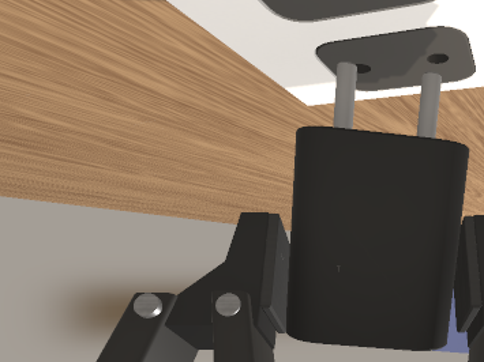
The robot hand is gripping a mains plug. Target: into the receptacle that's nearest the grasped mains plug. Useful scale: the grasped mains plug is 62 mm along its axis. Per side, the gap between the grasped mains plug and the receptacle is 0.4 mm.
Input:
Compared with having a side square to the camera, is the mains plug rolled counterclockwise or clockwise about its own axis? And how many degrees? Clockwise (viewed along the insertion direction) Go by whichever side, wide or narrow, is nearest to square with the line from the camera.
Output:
0 degrees
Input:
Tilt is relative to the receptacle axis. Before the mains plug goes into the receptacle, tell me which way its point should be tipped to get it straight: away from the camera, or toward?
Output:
Away
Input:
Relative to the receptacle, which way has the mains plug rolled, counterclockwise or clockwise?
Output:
Clockwise
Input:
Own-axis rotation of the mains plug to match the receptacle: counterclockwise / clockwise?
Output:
Counterclockwise
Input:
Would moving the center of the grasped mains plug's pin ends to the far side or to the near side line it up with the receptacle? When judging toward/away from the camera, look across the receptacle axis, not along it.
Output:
Far side
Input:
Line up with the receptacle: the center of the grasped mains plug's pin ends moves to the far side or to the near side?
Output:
Far side
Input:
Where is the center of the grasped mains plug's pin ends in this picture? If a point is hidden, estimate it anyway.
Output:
(390, 68)
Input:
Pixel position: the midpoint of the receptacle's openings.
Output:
(398, 63)
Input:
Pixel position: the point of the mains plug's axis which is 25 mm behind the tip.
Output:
(380, 183)
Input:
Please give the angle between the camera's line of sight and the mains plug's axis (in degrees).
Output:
73 degrees
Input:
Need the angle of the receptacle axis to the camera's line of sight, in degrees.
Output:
66 degrees
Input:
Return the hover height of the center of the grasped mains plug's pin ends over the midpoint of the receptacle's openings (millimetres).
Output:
4 mm
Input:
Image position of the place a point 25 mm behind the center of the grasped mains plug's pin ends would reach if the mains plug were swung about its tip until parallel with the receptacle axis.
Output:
(390, 182)
